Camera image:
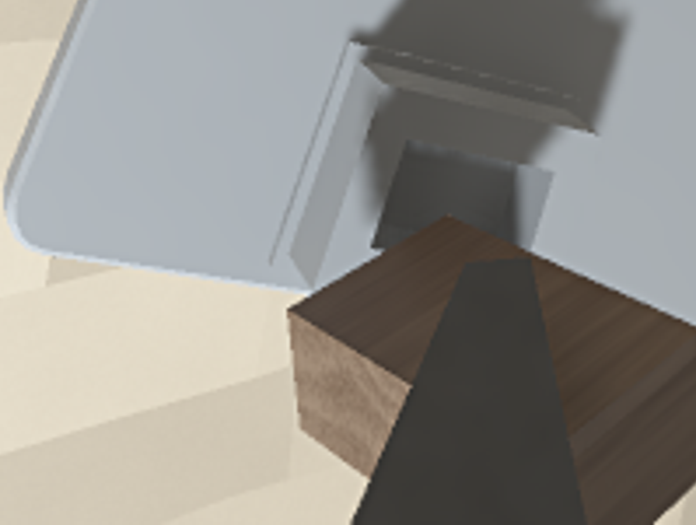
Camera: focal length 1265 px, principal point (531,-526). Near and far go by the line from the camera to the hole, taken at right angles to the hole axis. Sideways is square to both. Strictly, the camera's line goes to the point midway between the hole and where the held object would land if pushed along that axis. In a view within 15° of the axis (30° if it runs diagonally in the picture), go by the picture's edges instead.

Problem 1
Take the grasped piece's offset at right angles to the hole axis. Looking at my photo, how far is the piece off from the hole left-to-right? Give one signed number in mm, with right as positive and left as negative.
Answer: -18 mm
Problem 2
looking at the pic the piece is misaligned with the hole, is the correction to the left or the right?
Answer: to the right
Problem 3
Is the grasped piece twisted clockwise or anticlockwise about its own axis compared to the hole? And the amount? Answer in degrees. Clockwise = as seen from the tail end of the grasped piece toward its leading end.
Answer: anticlockwise, 28°
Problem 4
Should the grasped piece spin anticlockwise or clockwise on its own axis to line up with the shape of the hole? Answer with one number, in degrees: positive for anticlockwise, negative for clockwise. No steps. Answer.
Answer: -28
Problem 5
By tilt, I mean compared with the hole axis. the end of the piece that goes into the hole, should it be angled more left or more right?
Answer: right
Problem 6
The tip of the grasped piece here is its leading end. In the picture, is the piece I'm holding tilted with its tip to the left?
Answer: Yes
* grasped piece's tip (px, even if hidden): (372,312)
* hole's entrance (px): (466,208)
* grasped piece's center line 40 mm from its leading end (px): (587,435)
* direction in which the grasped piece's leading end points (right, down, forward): [-0.68, 0.14, 0.72]
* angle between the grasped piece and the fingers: 44°
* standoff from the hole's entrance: 11 mm
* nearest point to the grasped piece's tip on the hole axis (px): (499,242)
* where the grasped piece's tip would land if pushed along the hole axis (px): (344,273)
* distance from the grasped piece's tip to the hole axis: 19 mm
